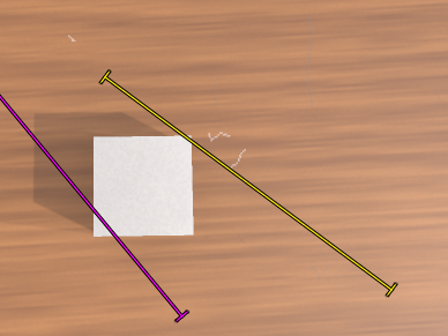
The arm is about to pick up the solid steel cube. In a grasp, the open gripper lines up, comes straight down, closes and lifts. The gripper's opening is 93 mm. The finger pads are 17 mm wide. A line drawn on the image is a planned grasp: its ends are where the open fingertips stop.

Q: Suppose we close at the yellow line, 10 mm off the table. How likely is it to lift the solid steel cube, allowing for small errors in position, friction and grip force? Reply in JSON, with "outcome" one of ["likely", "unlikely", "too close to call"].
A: {"outcome": "unlikely"}
